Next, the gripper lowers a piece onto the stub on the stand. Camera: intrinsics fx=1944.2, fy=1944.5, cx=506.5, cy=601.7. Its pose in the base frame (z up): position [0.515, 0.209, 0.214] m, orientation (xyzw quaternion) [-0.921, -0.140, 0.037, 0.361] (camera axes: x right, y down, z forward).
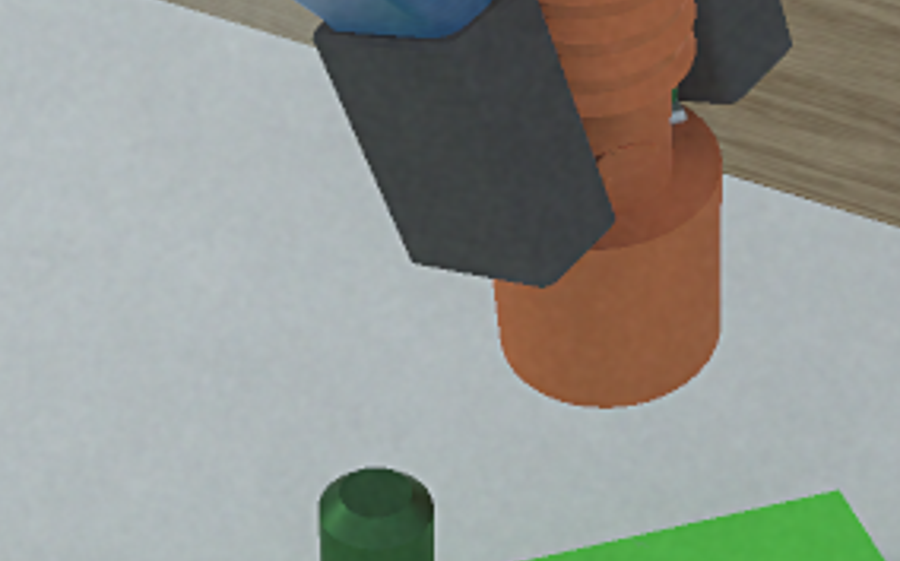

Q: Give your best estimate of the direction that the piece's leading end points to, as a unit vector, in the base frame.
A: [0.08, 0.14, -0.99]
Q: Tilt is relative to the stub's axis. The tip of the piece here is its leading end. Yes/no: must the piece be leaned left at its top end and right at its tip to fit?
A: no
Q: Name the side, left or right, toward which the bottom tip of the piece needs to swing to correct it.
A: left
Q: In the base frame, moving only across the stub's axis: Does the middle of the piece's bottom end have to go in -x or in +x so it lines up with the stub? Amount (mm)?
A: -x, 14.9 mm
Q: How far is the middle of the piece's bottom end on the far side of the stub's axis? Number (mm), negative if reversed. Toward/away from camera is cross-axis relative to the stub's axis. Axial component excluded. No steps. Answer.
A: +22.6
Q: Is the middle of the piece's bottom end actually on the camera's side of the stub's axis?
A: no
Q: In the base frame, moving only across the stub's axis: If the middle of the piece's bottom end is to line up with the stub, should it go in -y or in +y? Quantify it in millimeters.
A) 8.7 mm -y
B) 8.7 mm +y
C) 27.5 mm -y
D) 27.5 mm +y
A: C
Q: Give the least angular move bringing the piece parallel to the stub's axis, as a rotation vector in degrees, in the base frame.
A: [-8, 5, 0]
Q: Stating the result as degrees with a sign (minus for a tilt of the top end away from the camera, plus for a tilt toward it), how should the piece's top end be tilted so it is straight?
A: -6°
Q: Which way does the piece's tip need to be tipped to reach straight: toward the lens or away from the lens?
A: Toward the lens, by 6°.
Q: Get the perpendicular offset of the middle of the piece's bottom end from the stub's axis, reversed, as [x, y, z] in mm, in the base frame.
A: [-14.9, -27.5, 0.0]
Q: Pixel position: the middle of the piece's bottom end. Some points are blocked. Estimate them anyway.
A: x=609, y=327
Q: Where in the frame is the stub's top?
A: x=375, y=492
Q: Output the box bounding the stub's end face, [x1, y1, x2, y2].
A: [339, 467, 412, 517]
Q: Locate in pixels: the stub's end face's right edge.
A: x=412, y=493
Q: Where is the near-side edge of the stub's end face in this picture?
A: x=373, y=518
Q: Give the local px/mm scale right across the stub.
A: 11.0
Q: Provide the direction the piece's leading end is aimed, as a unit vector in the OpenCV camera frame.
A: [0.08, 0.59, 0.80]
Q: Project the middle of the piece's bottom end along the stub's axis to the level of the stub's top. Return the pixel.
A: x=608, y=341
